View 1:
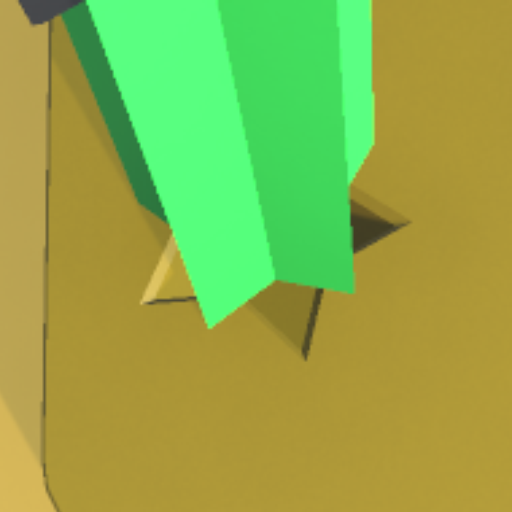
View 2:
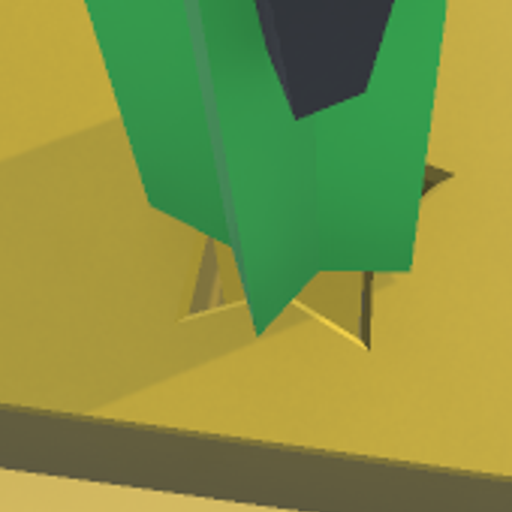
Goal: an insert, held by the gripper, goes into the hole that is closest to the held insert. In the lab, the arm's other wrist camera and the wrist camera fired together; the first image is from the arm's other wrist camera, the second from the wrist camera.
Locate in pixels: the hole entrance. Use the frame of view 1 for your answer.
(262, 218)
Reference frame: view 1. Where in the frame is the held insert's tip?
(262, 211)
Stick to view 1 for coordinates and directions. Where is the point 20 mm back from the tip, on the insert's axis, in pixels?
(237, 94)
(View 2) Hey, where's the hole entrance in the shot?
(291, 203)
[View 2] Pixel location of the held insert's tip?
(290, 194)
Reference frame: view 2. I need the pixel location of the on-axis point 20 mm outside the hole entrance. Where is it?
(284, 66)
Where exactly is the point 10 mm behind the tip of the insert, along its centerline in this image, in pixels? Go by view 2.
(286, 139)
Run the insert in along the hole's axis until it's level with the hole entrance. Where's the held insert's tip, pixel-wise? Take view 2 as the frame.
(291, 203)
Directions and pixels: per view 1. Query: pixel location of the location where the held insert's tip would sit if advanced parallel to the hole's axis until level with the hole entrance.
(262, 218)
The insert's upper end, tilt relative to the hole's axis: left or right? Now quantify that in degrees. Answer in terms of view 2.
0.9° left
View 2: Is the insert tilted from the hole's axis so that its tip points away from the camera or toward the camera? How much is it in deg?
5.0° away
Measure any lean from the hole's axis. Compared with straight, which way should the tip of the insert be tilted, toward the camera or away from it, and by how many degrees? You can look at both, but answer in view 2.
Toward the camera, 5.0°
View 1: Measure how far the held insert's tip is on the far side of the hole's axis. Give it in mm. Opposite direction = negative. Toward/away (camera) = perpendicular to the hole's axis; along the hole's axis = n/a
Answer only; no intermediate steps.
0.0
